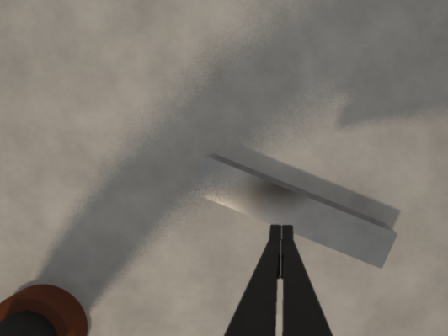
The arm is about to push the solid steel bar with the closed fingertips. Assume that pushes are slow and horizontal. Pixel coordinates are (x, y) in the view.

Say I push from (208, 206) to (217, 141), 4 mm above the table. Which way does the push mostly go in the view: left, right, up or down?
up

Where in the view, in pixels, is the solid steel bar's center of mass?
(293, 208)

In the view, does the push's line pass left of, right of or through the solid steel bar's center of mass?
Left of it

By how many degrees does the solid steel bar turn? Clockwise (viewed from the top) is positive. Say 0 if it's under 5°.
25
